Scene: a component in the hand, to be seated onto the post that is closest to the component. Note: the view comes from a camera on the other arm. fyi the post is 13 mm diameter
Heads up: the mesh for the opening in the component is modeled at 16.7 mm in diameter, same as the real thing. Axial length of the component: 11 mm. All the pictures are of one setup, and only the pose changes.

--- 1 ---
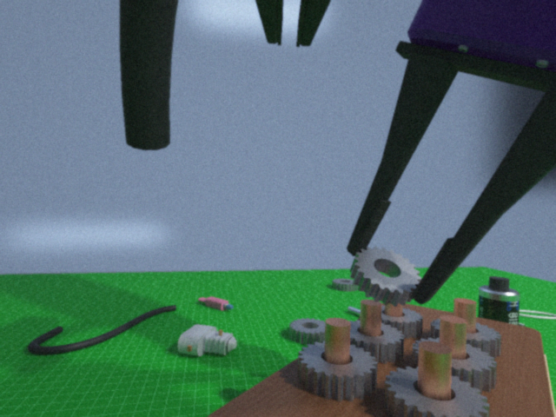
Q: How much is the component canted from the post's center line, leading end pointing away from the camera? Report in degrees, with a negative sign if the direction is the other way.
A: 29

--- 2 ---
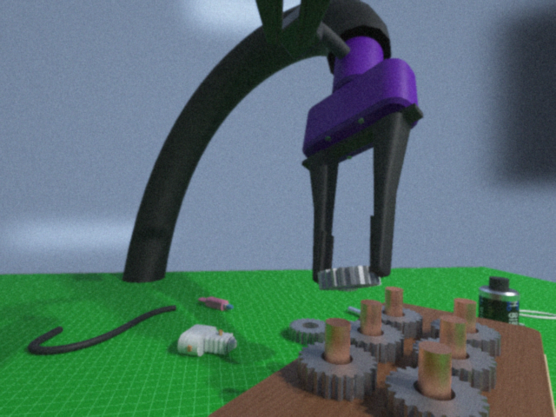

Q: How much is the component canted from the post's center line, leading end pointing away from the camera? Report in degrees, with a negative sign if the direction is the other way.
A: -17

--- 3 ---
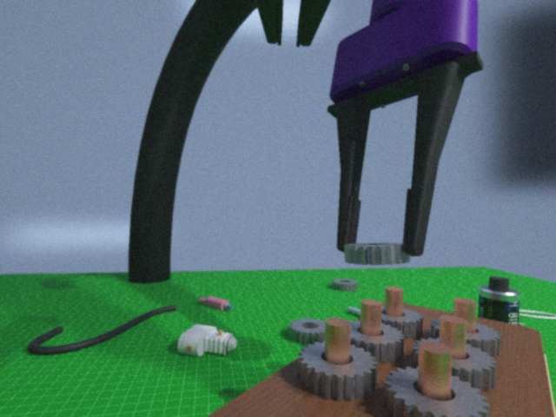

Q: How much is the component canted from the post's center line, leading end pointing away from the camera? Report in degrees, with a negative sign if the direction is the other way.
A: -2

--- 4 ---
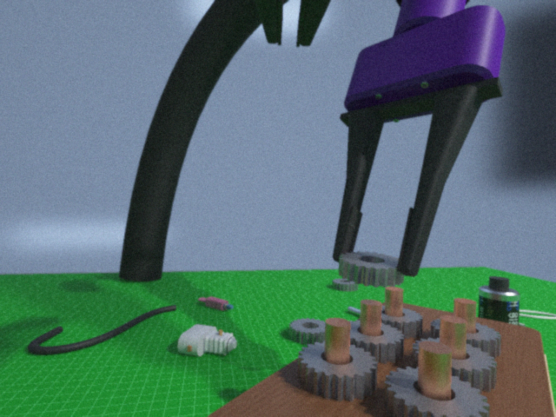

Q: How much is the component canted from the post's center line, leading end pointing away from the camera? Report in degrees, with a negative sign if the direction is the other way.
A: 6
